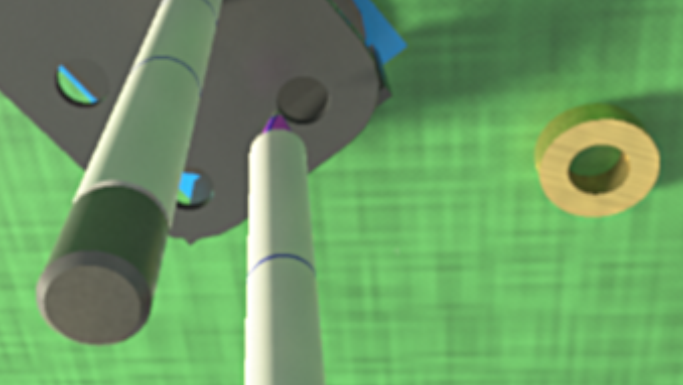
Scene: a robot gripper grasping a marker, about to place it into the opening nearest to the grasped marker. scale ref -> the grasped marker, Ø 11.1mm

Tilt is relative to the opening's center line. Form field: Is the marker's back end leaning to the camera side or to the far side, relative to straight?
The back end leans 4° to the far side.
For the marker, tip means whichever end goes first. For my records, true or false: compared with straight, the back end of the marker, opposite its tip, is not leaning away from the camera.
False
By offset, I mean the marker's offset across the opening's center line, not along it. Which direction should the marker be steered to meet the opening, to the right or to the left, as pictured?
It should be steered to the right.
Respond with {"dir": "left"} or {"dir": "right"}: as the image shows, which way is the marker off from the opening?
{"dir": "left"}
